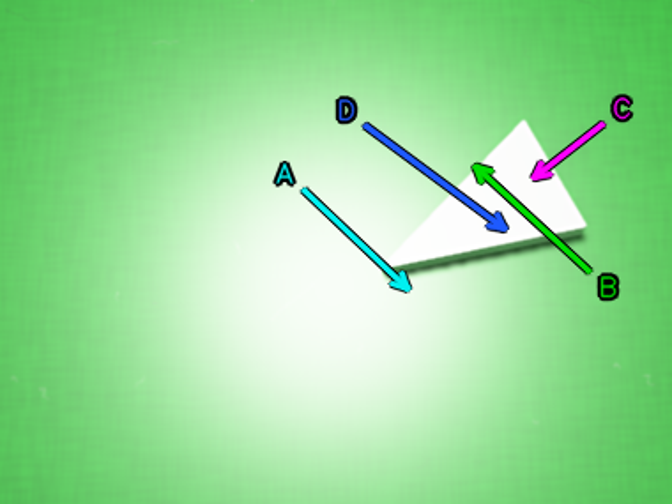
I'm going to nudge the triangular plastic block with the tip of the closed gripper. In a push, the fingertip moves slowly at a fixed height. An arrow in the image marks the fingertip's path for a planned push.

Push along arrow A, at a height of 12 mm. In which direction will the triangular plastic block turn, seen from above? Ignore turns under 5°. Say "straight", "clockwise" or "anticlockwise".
anticlockwise
